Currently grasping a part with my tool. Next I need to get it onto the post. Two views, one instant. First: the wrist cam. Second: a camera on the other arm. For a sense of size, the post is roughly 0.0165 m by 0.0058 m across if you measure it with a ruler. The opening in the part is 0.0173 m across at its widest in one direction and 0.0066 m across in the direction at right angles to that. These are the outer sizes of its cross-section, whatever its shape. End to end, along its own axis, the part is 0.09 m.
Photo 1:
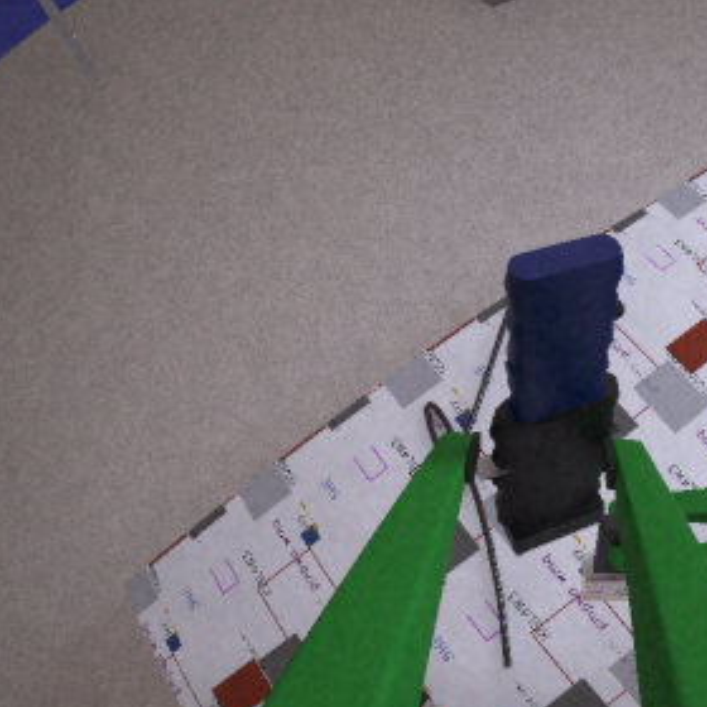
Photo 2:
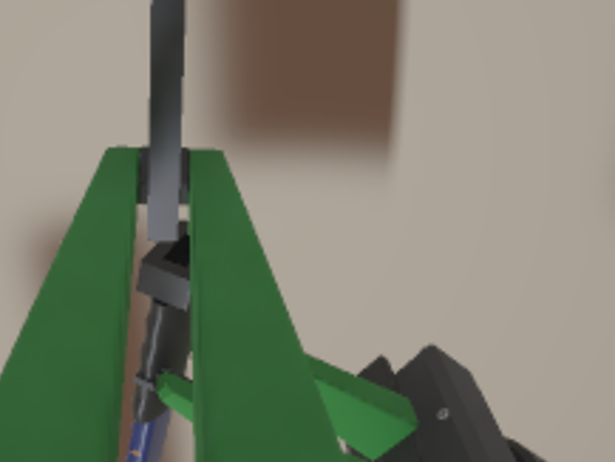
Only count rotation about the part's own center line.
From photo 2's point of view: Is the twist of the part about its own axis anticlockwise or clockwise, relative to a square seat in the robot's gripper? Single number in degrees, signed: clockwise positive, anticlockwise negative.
26
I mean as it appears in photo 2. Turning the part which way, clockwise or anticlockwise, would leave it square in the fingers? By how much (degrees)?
26° anticlockwise
